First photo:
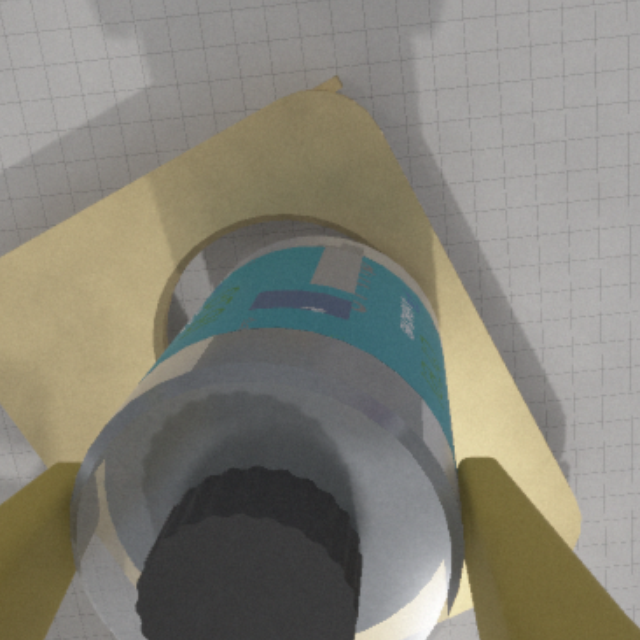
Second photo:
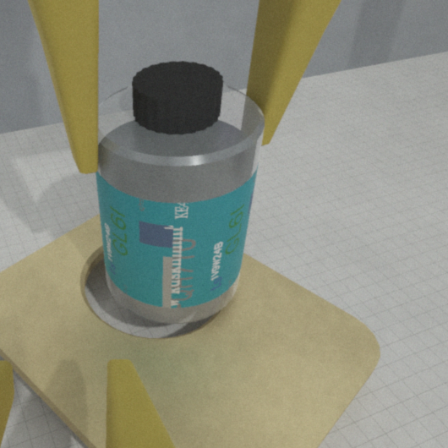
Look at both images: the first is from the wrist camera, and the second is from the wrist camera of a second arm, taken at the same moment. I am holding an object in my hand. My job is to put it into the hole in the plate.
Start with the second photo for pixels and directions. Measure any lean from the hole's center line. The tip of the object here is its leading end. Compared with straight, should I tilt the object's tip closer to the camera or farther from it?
Closer to the camera.
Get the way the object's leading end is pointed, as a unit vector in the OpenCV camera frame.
[0.06, 0.73, 0.68]
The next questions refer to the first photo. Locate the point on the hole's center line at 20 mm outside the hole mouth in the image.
[279, 378]
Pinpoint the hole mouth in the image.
[287, 345]
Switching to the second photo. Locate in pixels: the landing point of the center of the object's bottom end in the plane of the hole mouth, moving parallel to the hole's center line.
[171, 277]
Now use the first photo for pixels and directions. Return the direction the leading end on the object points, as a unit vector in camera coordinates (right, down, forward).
[0.06, -0.28, 0.96]
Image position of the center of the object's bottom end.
[321, 351]
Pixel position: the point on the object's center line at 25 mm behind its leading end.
[308, 394]
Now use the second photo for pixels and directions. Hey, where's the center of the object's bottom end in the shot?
[171, 274]
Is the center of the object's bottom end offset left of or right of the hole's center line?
right
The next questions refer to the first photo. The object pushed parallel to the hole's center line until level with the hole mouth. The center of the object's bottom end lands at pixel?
[321, 348]
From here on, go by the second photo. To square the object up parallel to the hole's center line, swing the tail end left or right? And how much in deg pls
3° right
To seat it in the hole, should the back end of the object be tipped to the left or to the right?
right
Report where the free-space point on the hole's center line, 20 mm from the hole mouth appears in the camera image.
[155, 247]
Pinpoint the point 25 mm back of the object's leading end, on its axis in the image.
[172, 234]
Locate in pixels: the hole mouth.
[152, 280]
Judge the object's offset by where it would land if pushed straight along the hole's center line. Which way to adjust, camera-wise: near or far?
Near.
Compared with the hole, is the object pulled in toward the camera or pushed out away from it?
Pushed out
